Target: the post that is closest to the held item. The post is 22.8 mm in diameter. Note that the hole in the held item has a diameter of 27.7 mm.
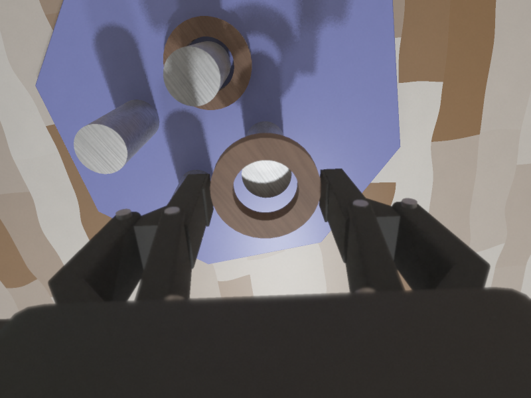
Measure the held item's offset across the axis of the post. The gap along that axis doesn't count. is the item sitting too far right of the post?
no
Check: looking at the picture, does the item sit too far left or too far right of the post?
Too far left
